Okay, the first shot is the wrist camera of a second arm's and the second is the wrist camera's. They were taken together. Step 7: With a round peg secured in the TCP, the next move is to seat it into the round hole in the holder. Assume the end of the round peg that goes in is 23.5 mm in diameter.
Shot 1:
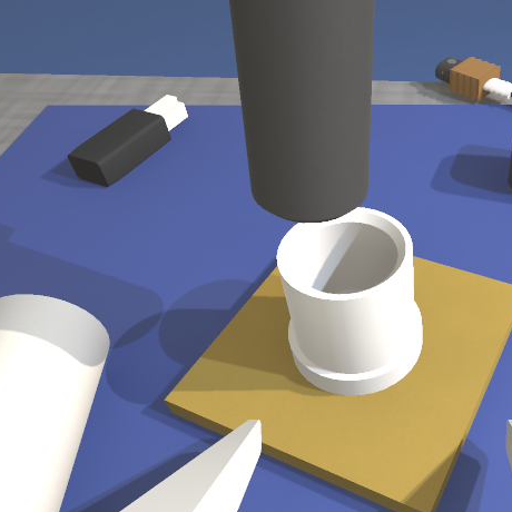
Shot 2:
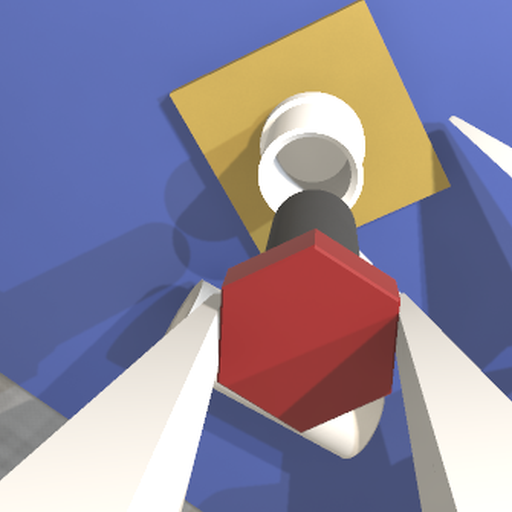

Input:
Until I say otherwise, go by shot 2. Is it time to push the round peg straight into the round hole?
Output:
No. Swing the round peg's tail end 7.3° away from the camera, pivoting on its tip. Move the round peg 1.7 mm left and 7.0 mm towards the camera. Then push it straight in.
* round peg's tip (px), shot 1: [310, 195]
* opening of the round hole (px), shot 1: [344, 249]
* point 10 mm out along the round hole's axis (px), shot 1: [340, 217]
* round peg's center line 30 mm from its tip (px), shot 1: [305, 47]
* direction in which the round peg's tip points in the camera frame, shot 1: [-0.06, 0.75, 0.66]
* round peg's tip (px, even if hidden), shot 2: [314, 227]
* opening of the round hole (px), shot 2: [310, 177]
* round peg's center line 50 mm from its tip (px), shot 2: [309, 305]
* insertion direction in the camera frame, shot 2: [0.00, -0.31, 0.95]
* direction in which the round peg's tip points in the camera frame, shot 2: [0.00, -0.18, 0.98]
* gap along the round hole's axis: 20.5 mm
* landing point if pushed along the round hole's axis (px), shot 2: [315, 198]
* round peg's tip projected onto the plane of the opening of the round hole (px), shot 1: [323, 266]
